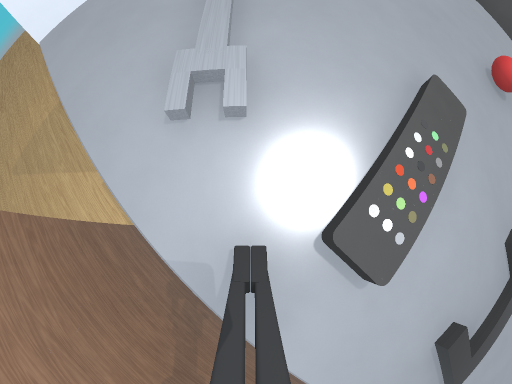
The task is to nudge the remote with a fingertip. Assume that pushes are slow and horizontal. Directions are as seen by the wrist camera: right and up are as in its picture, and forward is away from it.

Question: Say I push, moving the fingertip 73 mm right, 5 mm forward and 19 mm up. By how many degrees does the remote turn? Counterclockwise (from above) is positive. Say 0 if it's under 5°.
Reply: 7

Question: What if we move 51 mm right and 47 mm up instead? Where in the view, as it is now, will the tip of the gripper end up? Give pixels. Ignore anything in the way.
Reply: (344, 165)

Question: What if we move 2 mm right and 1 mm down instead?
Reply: (254, 254)
